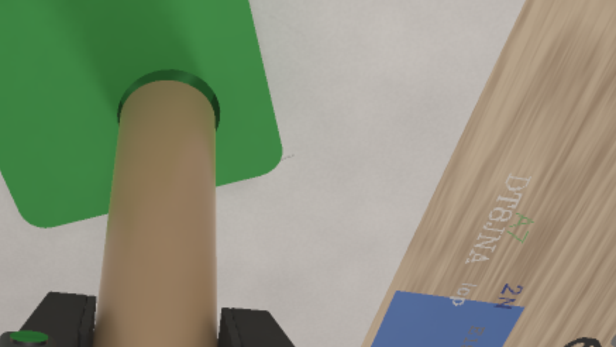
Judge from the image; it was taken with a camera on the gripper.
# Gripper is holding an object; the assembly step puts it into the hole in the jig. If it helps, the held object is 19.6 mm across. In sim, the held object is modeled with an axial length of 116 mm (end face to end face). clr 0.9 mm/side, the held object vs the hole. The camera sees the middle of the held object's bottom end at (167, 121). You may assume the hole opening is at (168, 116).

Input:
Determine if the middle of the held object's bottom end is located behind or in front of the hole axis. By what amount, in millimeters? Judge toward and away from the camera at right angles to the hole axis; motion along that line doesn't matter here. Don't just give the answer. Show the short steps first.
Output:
Tip at (167, 121), hole at (168, 116)
Gap along the axis ≈ 2.1 mm
Pushed straight in, it lands at (167, 116)
Its miss has a component of 0.2 px away from the viewer
Scale that way ≈ 4.26 px/mm
Offset = 0.2 / 4.26 = 0.0 mm
Final answer: 0.0 mm
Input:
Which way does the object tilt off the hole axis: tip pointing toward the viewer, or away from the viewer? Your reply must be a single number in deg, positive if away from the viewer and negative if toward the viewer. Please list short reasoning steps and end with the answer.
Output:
Tip at (167, 121)
50 mm back along its center line: (158, 290)
If it were straight, that would be at (178, 276)
The difference has a component of 13.5 px away from the viewer
At about 4.66 px/mm, that's 13.5 / 4.66 = 2.9 mm
Its back end leans asin(2.9 / 50) = 3° that way, so its tip points toward the viewer
Final answer: -3
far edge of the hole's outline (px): (171, 160)
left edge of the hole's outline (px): (117, 120)
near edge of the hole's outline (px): (165, 69)
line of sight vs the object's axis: 34°
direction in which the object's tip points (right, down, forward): [0.04, -0.68, 0.73]
